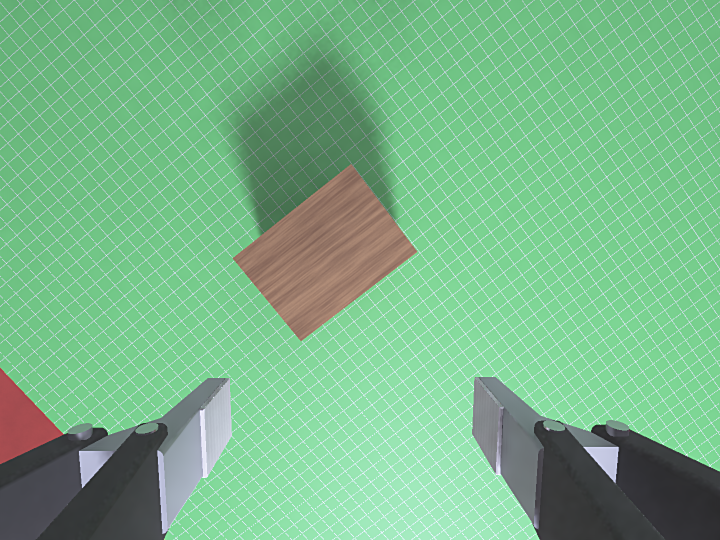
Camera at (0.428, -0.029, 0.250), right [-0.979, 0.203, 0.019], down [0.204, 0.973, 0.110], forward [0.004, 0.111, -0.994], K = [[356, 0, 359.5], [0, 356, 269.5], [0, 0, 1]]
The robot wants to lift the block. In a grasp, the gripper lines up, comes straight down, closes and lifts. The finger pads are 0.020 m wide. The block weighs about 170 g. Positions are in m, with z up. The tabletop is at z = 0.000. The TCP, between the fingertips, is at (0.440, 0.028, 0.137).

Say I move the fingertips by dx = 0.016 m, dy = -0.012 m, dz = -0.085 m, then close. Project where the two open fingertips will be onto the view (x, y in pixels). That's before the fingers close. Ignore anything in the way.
(249, 319) and (391, 319)

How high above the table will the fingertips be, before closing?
0.051 m

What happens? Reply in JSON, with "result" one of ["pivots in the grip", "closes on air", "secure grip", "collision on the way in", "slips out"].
{"result": "slips out"}

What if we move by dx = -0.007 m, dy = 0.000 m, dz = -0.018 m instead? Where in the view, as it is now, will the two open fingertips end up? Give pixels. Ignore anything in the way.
(266, 379) and (476, 378)

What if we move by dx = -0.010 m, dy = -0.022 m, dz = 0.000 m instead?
(244, 336) and (491, 336)
